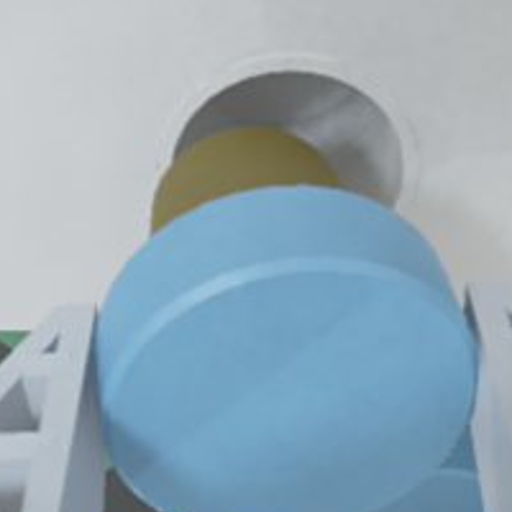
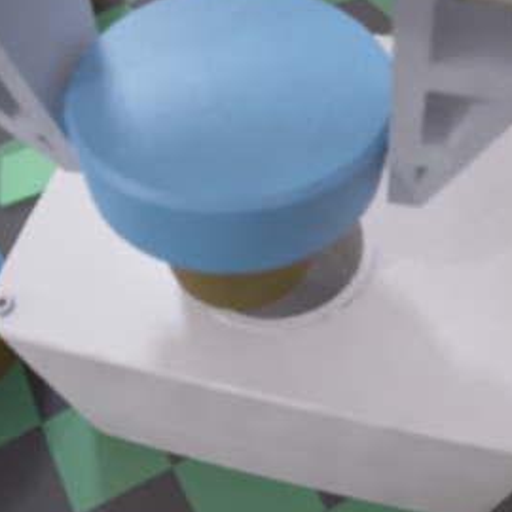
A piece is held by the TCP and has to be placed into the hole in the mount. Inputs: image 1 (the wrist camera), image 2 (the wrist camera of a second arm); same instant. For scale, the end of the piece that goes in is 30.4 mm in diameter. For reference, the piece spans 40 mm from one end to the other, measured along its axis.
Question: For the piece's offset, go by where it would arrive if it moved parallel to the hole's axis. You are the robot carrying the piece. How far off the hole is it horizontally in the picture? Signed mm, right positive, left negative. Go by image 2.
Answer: -7 mm
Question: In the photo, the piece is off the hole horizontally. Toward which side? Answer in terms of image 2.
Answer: The left side
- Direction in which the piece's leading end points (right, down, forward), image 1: [-0.14, -0.68, 0.72]
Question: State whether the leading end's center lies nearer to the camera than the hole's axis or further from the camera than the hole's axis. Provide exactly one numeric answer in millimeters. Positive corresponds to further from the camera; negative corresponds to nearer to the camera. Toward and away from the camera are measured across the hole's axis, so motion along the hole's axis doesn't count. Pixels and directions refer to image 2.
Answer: -1
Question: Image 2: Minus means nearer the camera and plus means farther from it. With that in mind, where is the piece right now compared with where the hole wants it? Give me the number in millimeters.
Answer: -1 mm
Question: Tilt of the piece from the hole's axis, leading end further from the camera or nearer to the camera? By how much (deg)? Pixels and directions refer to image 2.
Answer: 3° further
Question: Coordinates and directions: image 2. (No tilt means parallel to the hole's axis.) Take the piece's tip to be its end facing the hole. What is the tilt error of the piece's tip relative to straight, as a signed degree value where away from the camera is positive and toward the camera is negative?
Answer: +3°
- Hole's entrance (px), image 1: (287, 175)
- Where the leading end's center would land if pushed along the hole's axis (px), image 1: (246, 199)
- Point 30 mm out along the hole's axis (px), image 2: (256, 122)
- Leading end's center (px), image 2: (239, 245)
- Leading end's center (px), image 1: (246, 210)
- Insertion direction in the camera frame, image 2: [0.04, 0.44, 0.90]
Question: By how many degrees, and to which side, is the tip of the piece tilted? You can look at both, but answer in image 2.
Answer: 6° to the left
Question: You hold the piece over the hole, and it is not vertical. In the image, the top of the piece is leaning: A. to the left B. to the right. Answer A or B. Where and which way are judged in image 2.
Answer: B
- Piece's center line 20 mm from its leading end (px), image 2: (235, 172)
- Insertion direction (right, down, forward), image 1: [-0.02, -0.69, 0.73]
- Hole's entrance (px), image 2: (276, 242)
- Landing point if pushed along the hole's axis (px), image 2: (241, 254)
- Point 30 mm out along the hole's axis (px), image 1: (297, 322)
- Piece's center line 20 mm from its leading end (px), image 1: (268, 304)
